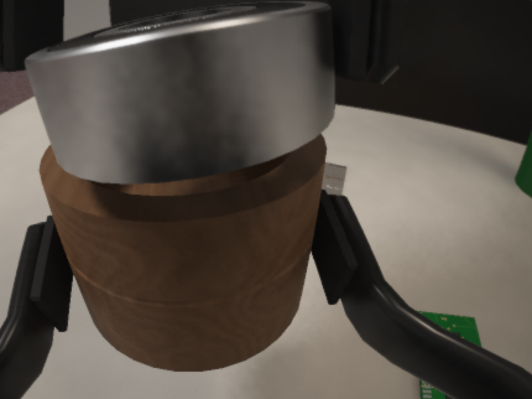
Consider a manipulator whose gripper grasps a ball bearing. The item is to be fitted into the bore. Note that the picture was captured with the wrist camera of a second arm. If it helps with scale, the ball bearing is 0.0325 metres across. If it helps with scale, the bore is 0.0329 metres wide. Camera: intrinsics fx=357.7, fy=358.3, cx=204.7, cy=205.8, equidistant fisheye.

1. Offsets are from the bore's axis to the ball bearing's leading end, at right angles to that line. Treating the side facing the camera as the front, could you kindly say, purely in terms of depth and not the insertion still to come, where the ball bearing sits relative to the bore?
In front of it

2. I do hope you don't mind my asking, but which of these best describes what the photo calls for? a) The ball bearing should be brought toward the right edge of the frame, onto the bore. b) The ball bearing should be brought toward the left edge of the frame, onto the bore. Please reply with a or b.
b

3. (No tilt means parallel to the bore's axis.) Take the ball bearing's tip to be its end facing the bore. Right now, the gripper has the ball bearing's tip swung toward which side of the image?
Right

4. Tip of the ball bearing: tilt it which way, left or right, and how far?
6° to the left
